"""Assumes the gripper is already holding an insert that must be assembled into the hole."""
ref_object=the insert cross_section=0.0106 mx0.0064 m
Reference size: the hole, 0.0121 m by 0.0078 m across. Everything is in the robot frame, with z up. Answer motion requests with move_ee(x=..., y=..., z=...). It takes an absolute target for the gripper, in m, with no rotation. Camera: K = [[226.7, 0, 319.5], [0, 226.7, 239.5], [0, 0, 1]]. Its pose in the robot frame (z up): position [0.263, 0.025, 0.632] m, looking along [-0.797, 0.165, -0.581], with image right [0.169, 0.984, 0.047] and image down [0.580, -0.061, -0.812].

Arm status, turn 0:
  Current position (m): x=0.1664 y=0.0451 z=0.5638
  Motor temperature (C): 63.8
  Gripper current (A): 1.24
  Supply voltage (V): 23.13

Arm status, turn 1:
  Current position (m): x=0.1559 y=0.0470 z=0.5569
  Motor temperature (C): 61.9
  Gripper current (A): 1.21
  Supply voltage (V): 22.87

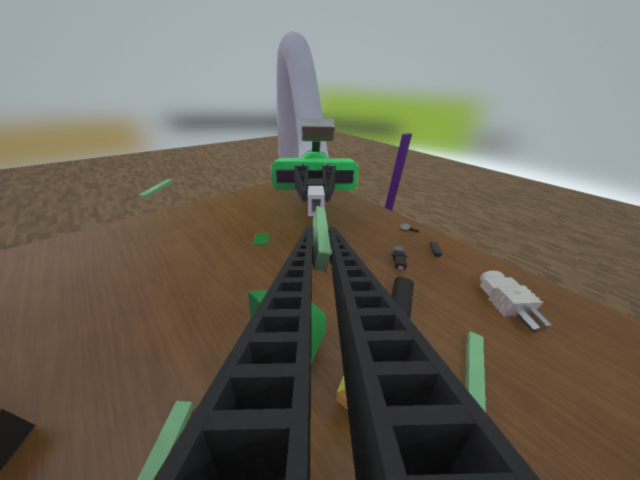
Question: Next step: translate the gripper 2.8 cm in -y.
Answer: move_ee(x=0.1559, y=0.0190, z=0.5569)

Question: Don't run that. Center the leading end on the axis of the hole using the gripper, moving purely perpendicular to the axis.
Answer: move_ee(x=0.1558, y=0.0453, z=0.5561)

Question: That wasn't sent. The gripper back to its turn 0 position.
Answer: move_ee(x=0.1664, y=0.0451, z=0.5638)
